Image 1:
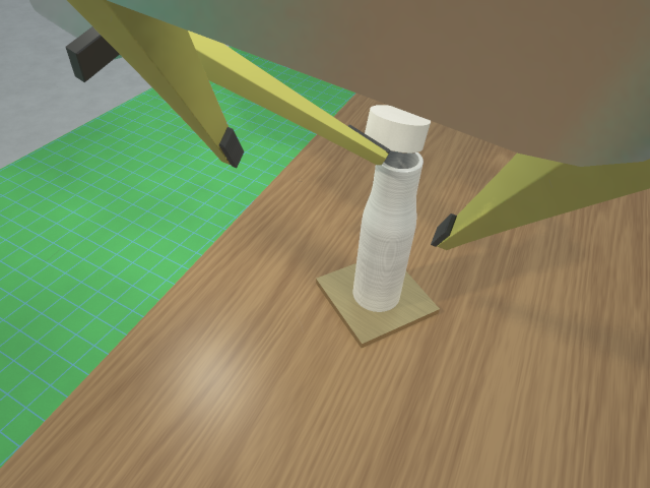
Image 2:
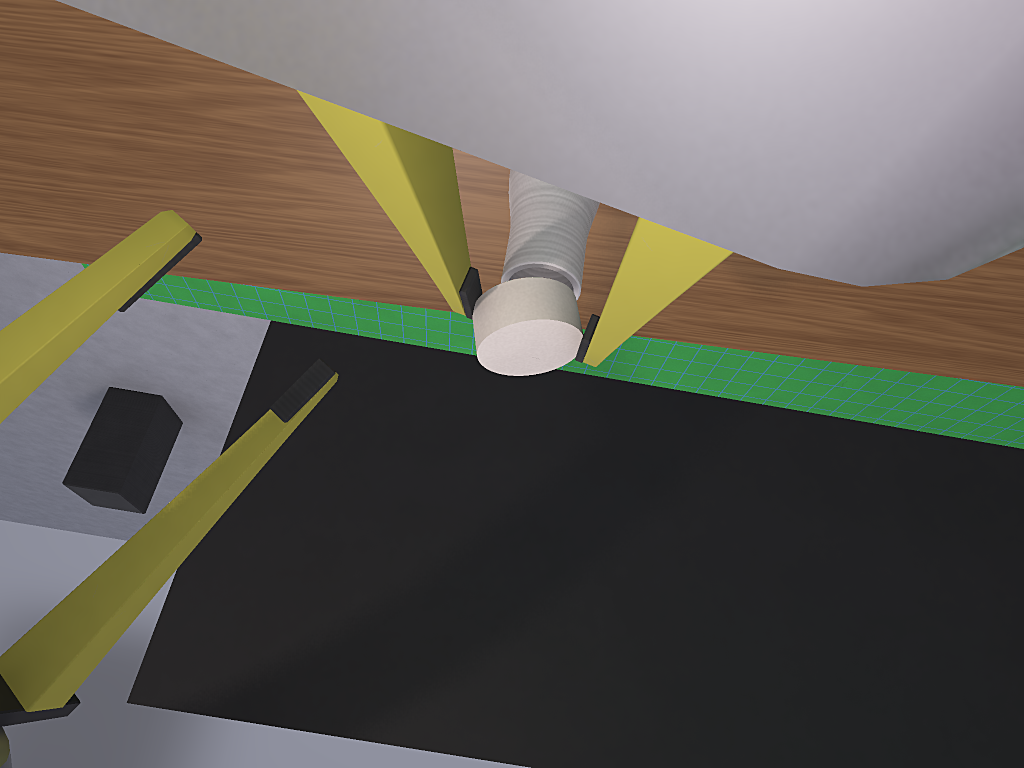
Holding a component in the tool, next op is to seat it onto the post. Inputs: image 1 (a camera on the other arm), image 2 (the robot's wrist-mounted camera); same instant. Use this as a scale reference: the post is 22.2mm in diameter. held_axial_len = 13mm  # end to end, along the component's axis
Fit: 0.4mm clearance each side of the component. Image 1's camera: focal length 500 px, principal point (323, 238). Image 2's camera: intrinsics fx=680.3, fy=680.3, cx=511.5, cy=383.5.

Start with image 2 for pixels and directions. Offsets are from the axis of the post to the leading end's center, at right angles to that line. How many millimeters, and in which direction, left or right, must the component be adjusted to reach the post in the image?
3.6 mm, right
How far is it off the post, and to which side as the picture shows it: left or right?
3.6 mm to the left
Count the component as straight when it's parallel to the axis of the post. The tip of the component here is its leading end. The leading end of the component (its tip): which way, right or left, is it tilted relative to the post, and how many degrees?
Left, 15°
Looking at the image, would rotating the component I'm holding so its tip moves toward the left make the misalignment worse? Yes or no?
Yes
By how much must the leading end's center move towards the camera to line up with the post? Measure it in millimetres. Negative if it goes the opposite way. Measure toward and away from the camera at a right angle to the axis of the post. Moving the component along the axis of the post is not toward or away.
-3.4
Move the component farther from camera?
Yes
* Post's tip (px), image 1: (400, 157)
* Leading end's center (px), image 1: (393, 141)
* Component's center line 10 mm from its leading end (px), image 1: (398, 120)
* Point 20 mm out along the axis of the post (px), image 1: (406, 120)
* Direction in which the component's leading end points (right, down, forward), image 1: [-0.17, 0.85, 0.49]
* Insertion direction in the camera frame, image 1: [-0.04, 0.73, 0.68]
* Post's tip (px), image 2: (540, 288)
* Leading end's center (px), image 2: (524, 308)
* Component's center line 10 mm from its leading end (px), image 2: (529, 340)
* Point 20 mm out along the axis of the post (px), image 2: (531, 349)
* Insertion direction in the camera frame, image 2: [0.14, -0.86, 0.48]
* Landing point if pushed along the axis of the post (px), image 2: (528, 279)
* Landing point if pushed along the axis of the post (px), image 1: (390, 159)
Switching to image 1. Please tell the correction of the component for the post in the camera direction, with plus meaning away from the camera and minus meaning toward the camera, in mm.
+2.4 mm
